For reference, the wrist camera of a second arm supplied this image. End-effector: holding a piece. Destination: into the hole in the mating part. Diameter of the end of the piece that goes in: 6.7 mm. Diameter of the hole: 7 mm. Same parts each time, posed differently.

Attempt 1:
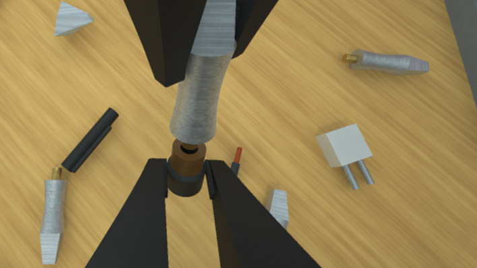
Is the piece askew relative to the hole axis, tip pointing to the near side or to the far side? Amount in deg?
0°
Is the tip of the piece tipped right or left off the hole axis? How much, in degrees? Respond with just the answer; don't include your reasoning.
0°
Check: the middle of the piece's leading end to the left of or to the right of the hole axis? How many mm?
0.0 mm
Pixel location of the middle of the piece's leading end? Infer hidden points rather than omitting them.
(189, 143)
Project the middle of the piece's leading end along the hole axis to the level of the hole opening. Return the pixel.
(189, 147)

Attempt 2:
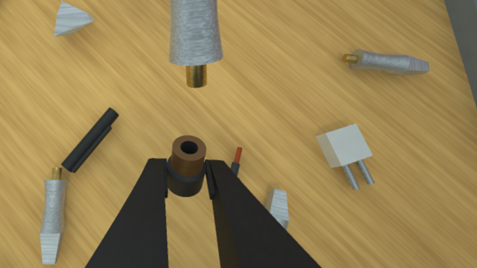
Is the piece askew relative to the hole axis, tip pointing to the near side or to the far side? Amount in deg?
15° to the near side
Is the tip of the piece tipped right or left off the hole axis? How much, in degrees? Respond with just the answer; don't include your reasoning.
11° right
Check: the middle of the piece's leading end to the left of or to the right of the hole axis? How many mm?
0.8 mm left
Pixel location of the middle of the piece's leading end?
(196, 84)
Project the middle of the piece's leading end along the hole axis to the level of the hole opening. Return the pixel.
(187, 144)

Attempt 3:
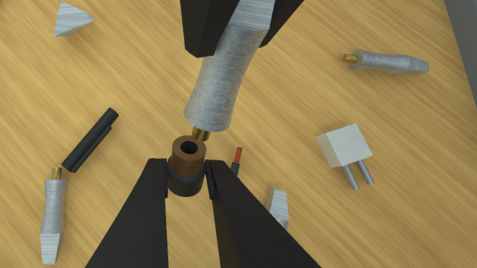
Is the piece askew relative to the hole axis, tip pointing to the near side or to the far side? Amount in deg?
8° to the near side
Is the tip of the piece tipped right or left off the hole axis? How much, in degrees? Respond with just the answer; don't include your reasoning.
7° left
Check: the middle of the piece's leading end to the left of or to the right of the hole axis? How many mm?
3.2 mm right
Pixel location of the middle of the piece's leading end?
(200, 135)
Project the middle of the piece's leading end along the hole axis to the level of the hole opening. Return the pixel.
(197, 149)

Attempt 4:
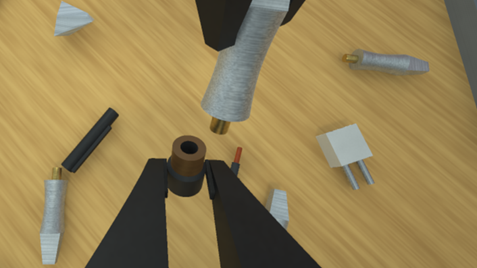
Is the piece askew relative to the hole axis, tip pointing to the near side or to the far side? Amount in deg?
12° to the near side
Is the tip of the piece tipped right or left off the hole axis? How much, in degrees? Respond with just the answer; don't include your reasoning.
3° left
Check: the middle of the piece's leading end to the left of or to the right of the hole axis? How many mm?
9.2 mm right
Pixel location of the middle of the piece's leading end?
(218, 129)
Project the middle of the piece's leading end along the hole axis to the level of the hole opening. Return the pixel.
(213, 150)

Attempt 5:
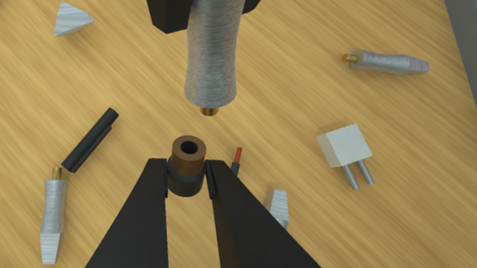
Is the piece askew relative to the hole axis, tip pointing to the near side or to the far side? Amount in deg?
5° to the far side
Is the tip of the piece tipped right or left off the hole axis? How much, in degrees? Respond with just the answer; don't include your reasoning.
7° right
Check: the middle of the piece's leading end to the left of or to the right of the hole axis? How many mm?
4.7 mm right
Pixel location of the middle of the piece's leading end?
(209, 109)
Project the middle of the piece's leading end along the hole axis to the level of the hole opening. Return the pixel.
(201, 145)

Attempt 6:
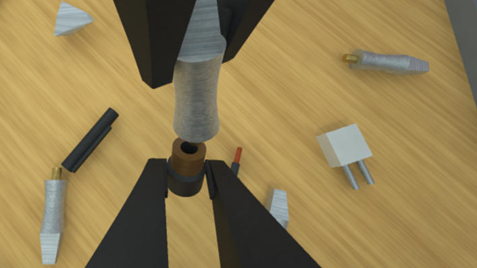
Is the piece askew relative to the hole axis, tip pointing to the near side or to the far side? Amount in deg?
6° to the far side
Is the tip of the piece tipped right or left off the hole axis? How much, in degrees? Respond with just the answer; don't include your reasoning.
6° right
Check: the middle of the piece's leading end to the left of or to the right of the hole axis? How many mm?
2.1 mm right
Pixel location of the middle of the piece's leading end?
(196, 139)
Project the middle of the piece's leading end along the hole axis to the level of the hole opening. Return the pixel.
(195, 143)

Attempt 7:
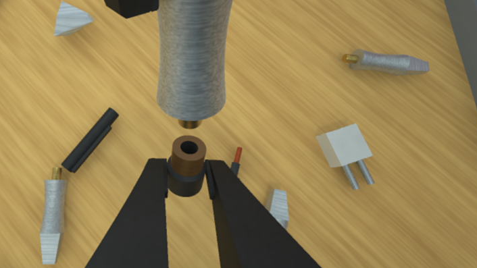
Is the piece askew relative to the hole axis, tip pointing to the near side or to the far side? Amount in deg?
5° to the far side
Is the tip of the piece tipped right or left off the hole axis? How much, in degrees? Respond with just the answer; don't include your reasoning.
4° right
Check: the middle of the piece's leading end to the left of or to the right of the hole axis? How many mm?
1.1 mm left
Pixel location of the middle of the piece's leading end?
(189, 120)
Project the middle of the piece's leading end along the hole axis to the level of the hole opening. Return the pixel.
(179, 189)
